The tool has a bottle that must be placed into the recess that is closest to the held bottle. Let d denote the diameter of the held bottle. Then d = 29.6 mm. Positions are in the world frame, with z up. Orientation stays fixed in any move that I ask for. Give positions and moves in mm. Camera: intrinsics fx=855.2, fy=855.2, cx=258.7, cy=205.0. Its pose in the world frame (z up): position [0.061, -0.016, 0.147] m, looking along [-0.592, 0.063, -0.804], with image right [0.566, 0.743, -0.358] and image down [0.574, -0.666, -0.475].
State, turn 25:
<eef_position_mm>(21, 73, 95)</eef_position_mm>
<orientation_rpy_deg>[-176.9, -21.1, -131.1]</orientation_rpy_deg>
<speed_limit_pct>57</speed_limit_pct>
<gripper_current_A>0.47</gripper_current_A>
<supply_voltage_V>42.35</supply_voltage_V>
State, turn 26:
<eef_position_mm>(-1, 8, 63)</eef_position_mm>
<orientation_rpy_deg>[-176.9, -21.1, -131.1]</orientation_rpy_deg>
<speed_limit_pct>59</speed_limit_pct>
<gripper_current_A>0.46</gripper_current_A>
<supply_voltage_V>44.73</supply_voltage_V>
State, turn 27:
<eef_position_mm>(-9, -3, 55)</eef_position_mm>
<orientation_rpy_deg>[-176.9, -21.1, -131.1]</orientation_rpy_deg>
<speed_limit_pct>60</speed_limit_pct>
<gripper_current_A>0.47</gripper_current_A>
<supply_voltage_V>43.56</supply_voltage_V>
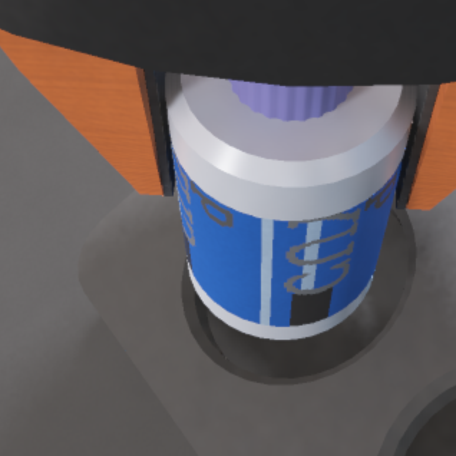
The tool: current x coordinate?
-9
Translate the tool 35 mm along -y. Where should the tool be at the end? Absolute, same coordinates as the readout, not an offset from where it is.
(-9, -38, 55)
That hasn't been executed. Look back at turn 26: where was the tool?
(-1, 8, 63)
